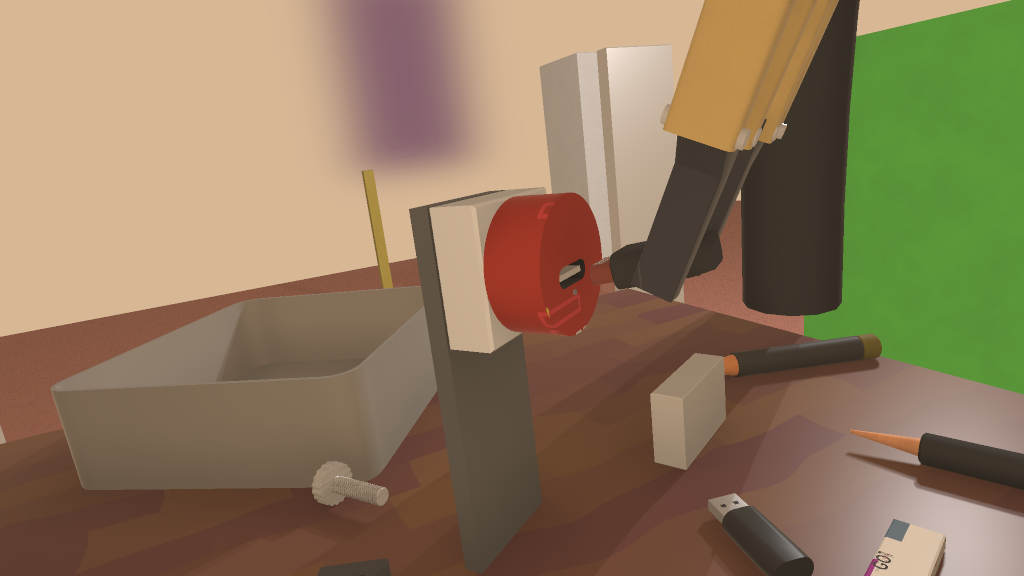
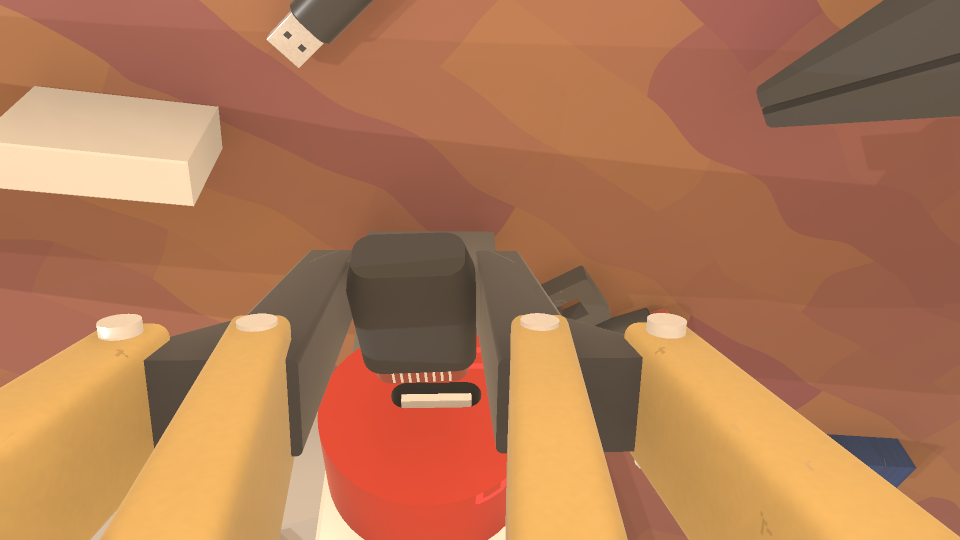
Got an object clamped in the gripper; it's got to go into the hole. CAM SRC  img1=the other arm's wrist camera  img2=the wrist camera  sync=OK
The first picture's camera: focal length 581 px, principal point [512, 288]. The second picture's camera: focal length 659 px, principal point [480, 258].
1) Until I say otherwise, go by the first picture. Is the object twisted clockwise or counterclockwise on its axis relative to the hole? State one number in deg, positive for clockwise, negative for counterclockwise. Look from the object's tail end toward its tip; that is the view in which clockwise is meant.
1

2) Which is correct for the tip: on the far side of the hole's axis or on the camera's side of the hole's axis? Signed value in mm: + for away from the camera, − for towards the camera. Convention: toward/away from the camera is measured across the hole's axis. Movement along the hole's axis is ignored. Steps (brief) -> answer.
The first picture: tip at [600, 271], hole at [572, 273]
The second picture: tip at [422, 369], hole at [436, 394]
Let g be the gap along the axis, d the offset away from the first picture's camera, and s the offset downward in the first picture
s ≈ -0.8 mm
In the first picture it looks 8.6 mm out along the axis: 0.9 g + 0.43 d = 8.6
In the second picture it looks -2.8 mm across the axis (right is positive): -0.97 d + 0.24 s = -2.8
Solving: g = 8.3 mm, d = 2.7 mm
Answer: 2.7

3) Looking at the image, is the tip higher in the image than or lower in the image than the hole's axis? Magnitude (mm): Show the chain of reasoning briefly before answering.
Tip at [600, 271], hole at [572, 273]
Gap along the axis ≈ 8.3 mm
Pushed straight in, it lands at [576, 270]
Its miss has a component of 2.6 px up in the image
Scale that way ≈ 3.11 px/mm
Offset = 2.6 / 3.11 = 0.8 mm
Answer: higher, 0.8 mm

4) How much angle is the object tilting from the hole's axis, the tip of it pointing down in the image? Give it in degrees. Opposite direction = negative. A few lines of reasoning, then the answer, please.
Tip at [600, 271]
30 mm back along its center line: [695, 252]
If it were straight, that would be at [696, 271]
The difference has a component of 19.1 px up in the image
At about 3.46 px/mm, that's 19.1 / 3.46 = 5.5 mm
Its tail end leans asin(5.5 / 30) = 11° that way, so its tip points down in the image
Answer: 11

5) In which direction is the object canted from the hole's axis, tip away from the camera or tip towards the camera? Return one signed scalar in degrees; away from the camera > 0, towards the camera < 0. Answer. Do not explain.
-1
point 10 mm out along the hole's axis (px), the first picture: [601, 273]
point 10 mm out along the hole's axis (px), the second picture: [436, 362]
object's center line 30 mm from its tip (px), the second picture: [411, 276]
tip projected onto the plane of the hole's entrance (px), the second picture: [423, 395]

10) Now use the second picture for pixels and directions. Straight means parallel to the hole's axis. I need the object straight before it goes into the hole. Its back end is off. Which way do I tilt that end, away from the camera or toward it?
Away from the camera.

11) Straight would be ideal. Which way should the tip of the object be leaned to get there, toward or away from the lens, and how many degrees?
Toward the lens, 10°

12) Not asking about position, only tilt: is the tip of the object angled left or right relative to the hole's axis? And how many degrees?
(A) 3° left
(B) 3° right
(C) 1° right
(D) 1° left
B

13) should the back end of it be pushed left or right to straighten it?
right
